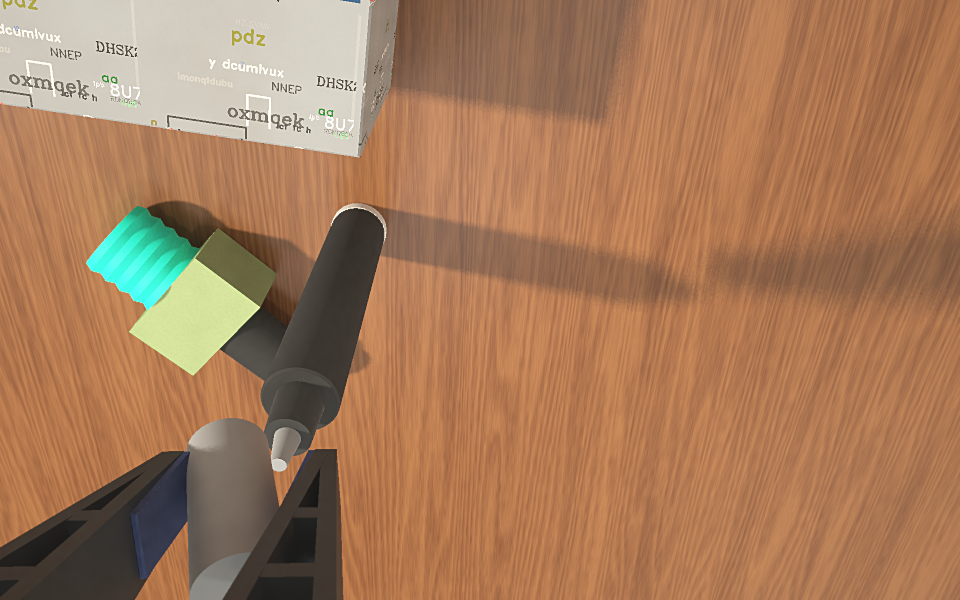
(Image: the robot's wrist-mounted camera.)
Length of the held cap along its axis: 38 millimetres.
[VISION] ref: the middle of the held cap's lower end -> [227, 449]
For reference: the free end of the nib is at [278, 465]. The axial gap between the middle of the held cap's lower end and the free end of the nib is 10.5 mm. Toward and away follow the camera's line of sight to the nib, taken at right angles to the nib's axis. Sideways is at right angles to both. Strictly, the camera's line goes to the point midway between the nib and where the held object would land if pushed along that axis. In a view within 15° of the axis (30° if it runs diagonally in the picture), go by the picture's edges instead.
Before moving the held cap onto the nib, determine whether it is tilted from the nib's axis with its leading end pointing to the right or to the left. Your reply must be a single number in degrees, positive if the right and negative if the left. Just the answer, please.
-17.7

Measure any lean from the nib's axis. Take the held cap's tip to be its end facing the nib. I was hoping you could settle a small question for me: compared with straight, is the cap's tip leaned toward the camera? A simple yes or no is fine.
No

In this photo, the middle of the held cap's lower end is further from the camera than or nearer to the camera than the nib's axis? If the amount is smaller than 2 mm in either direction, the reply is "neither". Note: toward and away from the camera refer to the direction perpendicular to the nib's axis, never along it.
nearer

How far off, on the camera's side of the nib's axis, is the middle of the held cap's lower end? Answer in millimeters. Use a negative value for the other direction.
10.1

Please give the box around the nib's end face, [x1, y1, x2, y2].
[269, 458, 286, 471]

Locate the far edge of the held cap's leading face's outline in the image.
[218, 480]

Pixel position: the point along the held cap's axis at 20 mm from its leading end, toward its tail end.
[234, 516]

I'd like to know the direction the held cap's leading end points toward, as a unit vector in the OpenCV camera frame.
[-0.35, -0.44, 0.83]

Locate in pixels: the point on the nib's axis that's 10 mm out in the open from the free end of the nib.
[267, 497]

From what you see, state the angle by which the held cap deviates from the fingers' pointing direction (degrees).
24.3

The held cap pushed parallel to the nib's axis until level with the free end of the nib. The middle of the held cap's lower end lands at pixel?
[241, 417]
